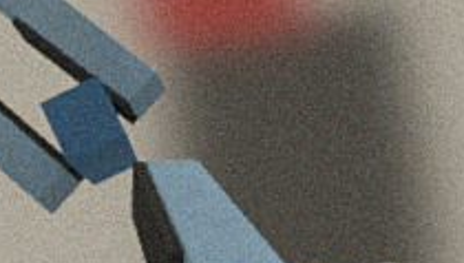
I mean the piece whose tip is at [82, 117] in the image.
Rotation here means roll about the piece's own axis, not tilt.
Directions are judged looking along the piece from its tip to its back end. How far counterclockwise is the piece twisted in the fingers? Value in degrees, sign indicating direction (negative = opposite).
-22
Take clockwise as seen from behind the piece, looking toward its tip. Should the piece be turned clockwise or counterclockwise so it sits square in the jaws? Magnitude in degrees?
Clockwise, 22°
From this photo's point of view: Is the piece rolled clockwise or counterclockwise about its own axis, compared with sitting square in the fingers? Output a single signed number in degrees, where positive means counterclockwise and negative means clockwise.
-22
